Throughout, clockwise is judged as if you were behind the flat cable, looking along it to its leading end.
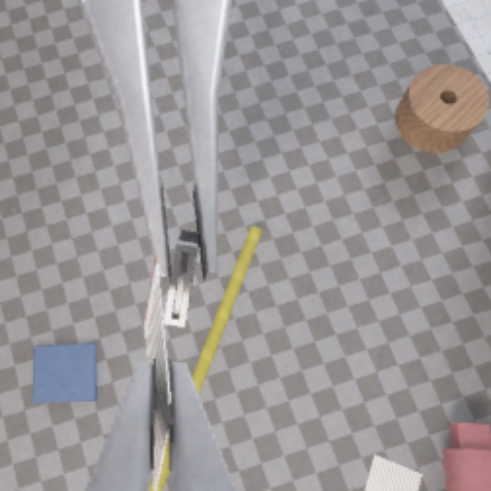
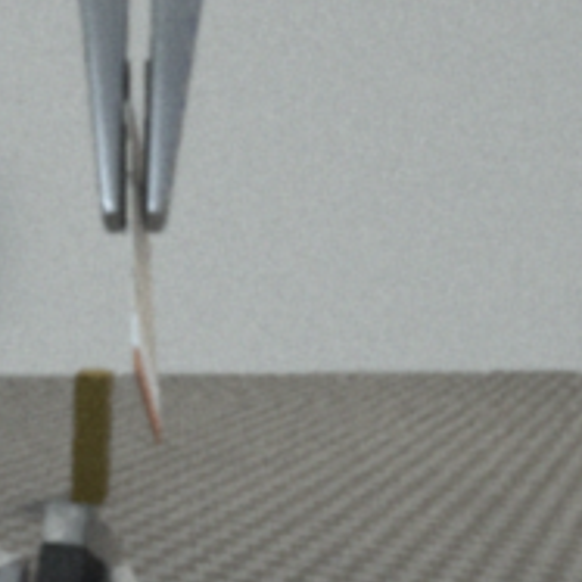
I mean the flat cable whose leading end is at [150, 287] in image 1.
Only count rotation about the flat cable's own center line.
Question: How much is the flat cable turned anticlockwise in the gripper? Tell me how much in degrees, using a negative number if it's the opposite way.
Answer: -9
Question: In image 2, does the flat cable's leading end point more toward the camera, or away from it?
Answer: Toward
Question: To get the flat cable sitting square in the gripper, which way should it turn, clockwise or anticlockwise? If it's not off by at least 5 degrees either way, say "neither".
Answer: Anticlockwise
